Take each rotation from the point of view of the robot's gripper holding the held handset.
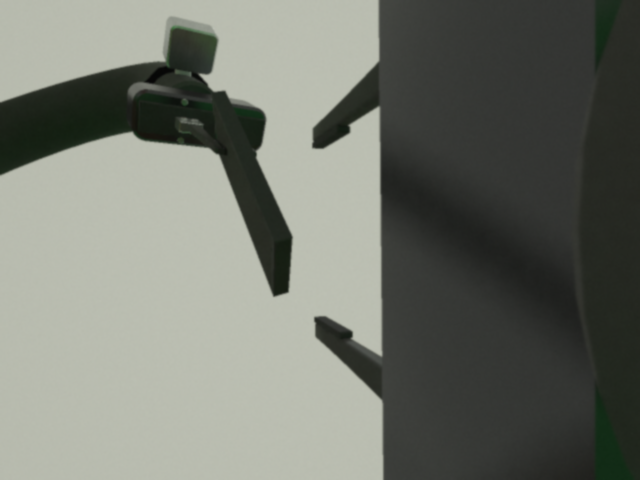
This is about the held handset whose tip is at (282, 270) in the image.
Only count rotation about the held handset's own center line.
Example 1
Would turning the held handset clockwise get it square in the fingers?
No

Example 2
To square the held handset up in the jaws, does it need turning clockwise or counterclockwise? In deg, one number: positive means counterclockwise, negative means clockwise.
+18
